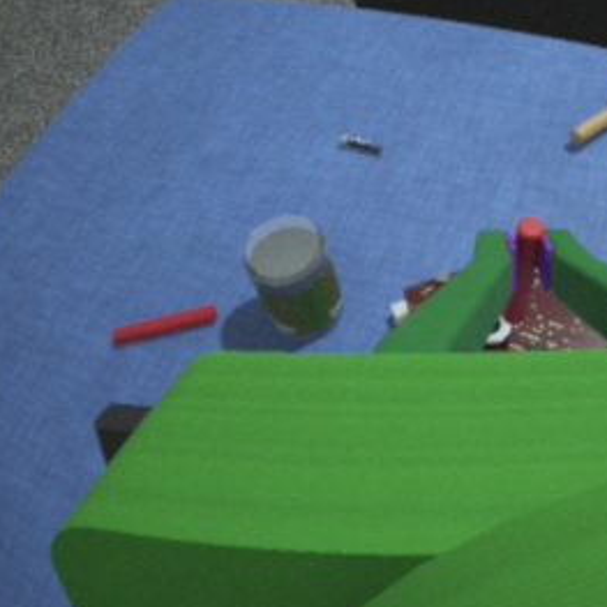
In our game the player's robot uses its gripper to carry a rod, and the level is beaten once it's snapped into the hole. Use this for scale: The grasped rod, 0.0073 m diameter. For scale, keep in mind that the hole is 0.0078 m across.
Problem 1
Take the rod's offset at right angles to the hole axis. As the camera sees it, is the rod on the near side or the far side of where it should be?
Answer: the near side
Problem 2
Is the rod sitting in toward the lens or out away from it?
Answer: in
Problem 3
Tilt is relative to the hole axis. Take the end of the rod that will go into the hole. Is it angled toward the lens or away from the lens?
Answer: Away from the lens
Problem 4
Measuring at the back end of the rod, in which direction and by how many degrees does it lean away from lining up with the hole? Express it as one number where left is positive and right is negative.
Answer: -4°
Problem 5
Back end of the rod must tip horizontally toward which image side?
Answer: Left
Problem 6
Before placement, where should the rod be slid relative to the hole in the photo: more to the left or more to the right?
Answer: It should be slid more to the left.
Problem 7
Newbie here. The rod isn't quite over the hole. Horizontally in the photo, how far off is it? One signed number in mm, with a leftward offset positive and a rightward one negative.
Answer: -7 mm
